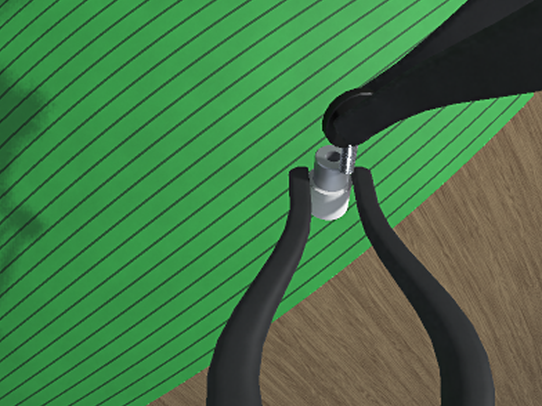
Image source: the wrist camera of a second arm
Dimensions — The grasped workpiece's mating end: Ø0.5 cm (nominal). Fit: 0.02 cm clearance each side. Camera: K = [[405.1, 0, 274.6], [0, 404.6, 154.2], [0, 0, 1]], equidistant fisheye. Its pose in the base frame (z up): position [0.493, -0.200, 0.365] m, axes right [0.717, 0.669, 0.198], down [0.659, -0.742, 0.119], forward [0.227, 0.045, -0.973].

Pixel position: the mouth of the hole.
(333, 156)

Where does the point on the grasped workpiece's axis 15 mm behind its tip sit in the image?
(352, 132)

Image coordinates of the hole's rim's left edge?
(325, 155)

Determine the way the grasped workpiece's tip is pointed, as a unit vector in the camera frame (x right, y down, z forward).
[0.00, 0.74, 0.67]

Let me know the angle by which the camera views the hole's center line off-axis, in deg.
48 degrees

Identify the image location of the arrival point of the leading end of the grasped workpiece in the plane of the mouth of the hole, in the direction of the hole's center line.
(346, 169)

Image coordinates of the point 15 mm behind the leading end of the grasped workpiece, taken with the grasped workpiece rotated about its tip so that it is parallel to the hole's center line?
(352, 132)

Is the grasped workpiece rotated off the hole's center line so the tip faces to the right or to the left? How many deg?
0 degrees

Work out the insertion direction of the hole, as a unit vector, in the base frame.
[0.64, -0.52, -0.56]

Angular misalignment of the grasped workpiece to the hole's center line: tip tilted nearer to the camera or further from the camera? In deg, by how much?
0 degrees

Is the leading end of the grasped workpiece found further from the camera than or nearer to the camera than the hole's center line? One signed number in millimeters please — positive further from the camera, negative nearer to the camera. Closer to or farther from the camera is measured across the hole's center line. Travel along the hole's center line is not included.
-5.4

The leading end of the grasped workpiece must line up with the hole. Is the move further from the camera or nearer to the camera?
Further

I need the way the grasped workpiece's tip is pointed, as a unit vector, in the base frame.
[0.64, -0.52, -0.56]
